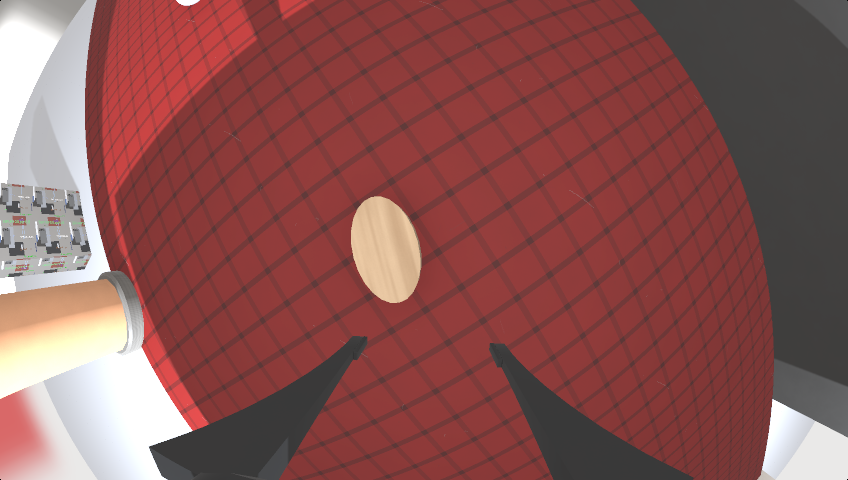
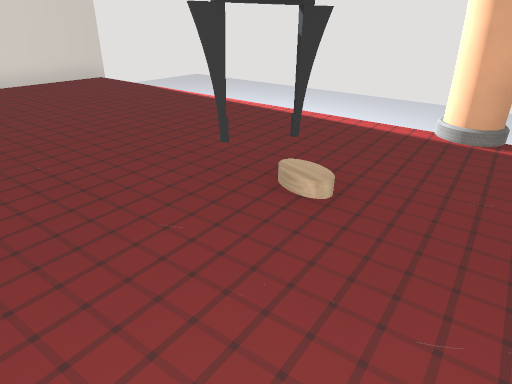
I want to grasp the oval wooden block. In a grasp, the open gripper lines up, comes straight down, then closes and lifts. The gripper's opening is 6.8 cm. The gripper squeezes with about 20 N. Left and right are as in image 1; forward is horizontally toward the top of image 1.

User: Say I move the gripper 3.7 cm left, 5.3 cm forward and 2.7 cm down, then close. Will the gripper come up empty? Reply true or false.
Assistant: false

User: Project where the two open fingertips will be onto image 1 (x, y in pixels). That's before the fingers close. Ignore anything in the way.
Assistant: [320, 244] and [424, 249]

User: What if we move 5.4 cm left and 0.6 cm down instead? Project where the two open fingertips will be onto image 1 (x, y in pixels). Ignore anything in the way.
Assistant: [286, 330] and [393, 342]

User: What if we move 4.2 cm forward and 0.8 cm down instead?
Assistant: [368, 265] and [489, 271]

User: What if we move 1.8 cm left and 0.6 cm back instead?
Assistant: [337, 348] and [456, 357]

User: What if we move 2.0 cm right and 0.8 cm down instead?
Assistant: [404, 336] and [519, 339]

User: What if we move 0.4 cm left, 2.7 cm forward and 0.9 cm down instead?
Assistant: [362, 290] and [481, 297]

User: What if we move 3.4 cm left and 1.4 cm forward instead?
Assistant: [310, 313] and [428, 323]
